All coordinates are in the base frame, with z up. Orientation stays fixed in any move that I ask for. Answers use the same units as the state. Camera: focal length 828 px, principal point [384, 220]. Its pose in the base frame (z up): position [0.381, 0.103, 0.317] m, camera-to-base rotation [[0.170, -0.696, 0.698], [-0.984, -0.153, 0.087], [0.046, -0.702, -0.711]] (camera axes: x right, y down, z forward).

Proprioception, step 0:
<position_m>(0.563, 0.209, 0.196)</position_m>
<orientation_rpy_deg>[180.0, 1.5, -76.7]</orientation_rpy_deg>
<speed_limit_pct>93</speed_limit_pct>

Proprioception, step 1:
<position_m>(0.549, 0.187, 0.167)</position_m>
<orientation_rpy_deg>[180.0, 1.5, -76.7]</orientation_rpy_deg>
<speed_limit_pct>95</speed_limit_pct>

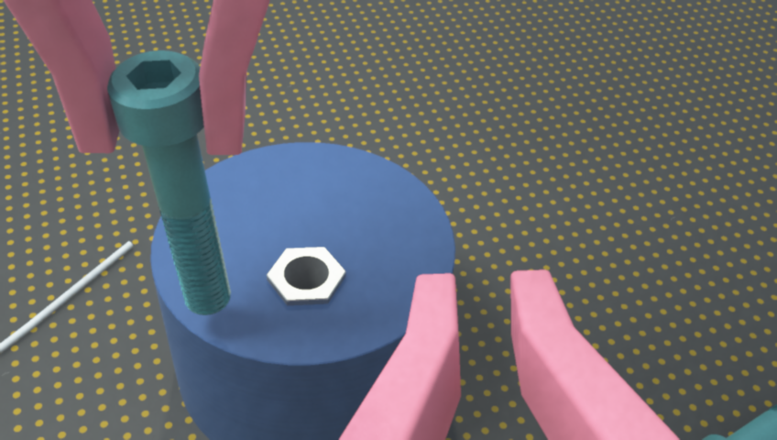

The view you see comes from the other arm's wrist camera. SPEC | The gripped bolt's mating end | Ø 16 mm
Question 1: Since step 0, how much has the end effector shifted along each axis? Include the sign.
(-0.014, -0.022, -0.029)
